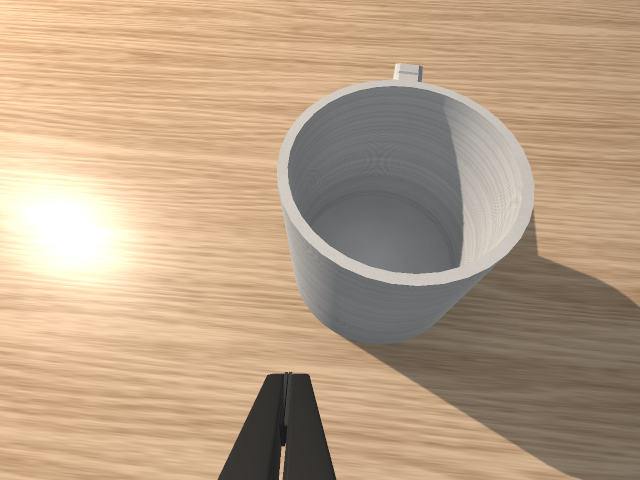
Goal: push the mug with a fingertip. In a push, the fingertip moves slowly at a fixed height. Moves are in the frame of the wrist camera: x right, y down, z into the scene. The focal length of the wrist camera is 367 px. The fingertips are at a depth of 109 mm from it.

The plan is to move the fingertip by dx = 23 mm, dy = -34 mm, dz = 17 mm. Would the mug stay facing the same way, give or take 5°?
Yes.
